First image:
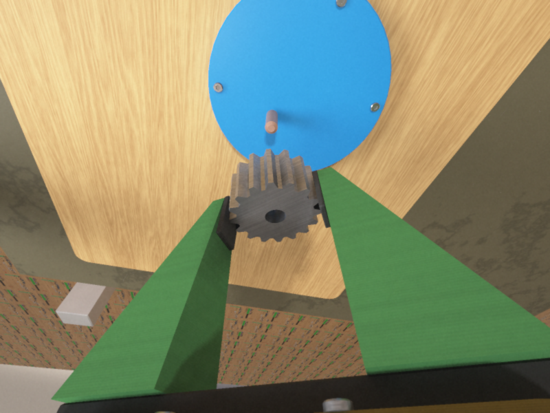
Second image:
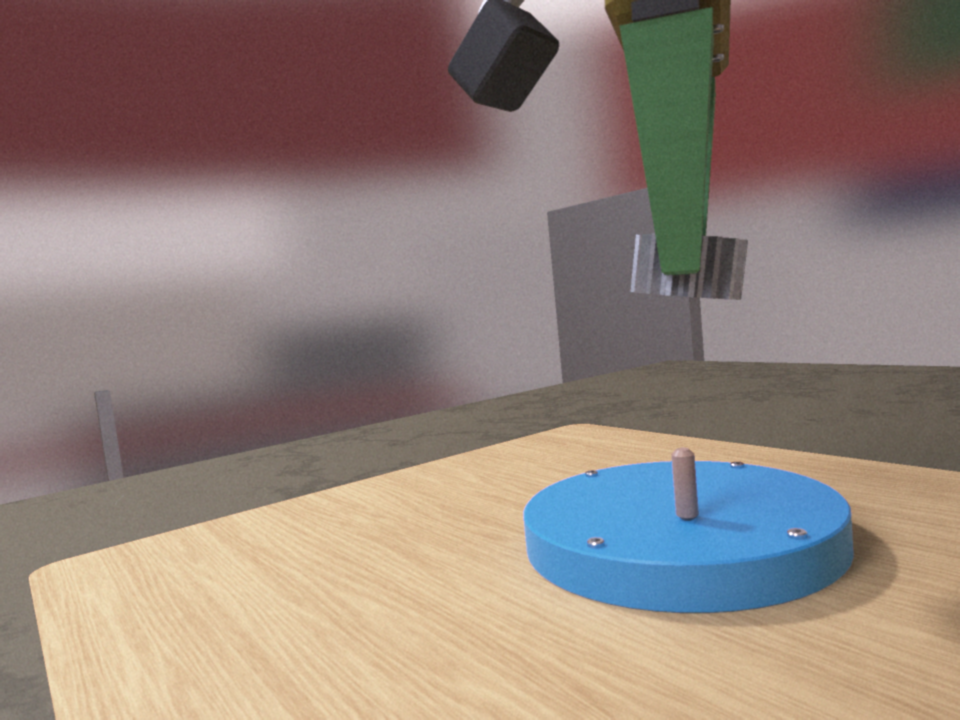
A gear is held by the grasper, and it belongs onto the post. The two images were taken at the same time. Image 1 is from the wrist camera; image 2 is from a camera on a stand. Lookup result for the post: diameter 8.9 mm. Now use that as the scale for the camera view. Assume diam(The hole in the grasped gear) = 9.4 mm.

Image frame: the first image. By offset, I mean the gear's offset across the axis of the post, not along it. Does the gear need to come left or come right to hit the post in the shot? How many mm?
Left, 2 mm
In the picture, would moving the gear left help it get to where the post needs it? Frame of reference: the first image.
Yes
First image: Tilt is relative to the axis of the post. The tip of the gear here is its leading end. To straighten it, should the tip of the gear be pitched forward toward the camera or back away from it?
The tip should be pitched back away from the camera.
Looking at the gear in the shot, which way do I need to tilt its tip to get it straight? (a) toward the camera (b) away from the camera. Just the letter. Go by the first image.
b
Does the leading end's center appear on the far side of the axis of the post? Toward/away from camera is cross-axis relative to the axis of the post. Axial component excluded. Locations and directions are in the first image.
Yes
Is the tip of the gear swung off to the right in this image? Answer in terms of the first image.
No.
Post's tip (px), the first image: [271, 128]
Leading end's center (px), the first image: [272, 183]
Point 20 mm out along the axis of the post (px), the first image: [270, 140]
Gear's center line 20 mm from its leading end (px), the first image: [275, 213]
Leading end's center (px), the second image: [684, 295]
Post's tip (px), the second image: [682, 449]
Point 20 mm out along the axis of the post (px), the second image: [678, 399]
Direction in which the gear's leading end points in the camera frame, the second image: [-0.07, 0.99, 0.14]
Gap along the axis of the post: 61 mm
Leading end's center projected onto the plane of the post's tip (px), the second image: [696, 448]
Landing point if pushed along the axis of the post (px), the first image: [274, 135]
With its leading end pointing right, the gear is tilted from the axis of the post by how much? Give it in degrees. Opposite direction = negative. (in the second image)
-9.9
